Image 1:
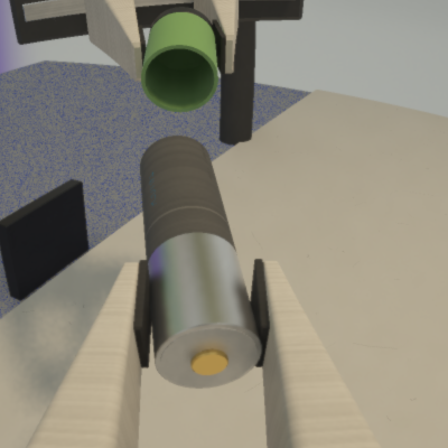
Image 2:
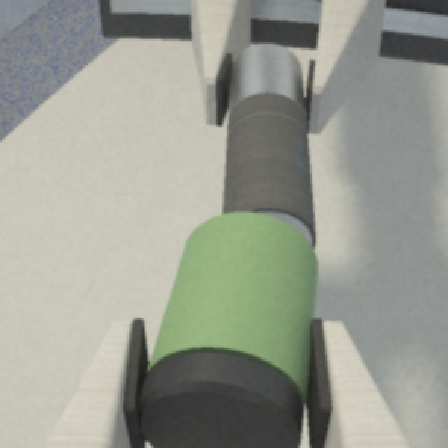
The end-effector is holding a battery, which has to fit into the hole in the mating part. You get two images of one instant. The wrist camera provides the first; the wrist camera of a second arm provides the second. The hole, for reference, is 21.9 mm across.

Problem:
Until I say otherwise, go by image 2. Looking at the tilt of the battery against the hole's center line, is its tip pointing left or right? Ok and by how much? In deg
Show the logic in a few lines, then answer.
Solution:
Tip at (268, 243)
50 mm back along its center line: (267, 111)
If it were straight, that would be at (288, 126)
The difference has a component of 23.9 px left
At about 3.68 px/mm, that's 23.9 / 3.68 = 6.5 mm
Its rear end leans asin(6.5 / 50) = 7° that way, so its tip points right
Answer: Right, 7 degrees

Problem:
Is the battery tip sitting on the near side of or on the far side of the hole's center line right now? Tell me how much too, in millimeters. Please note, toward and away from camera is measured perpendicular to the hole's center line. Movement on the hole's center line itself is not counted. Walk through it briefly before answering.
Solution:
Image 2: tip at (268, 243), hole at (250, 265)
Image 1: tip at (175, 166), hole at (179, 79)
Let g be the gap along the axis, d the offset away from image 2's camera, and s the offset to the right in image 2
s ≈ 2.7 mm
In image 2 it looks 5.6 mm out along the axis: 0.69 g - 0.73 d + 0.01 s = 5.6
In image 1 it looks 25.4 mm out along the axis: 0.46 g + 0.87 d + 0.16 s = 25.4
Solving: g = 24.7 mm, d = 15.7 mm
Answer: Far side, 15.7 mm

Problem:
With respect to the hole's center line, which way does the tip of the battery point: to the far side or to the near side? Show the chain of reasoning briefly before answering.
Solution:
Tip at (268, 243)
50 mm back along its center line: (267, 111)
If it were straight, that would be at (288, 126)
The difference has a component of 11.3 px to the near side
At about 3.1 px/mm, that's 11.3 / 3.1 = 3.6 mm
Its rear end leans asin(3.6 / 50) = 4° that way, so its tip points to the far side
Answer: Far side
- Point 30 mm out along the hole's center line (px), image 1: (176, 131)
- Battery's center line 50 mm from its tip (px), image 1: (196, 286)
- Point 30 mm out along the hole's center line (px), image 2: (269, 170)
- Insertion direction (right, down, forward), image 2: [-0.15, 0.73, -0.66]
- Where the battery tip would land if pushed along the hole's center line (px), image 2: (254, 325)
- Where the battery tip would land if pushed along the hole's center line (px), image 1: (177, 121)
